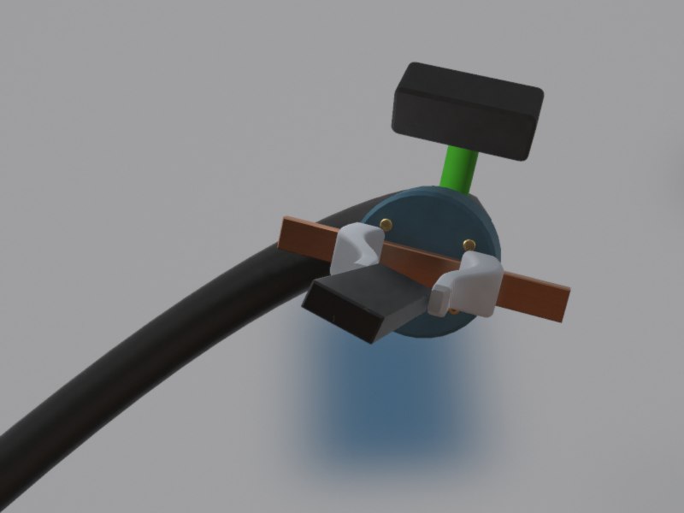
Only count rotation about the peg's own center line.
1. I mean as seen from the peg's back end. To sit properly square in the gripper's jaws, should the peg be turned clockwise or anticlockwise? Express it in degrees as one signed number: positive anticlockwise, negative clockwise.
-12
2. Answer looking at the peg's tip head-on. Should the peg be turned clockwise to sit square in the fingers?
No
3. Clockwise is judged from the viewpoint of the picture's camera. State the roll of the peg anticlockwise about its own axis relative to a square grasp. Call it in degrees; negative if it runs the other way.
-12
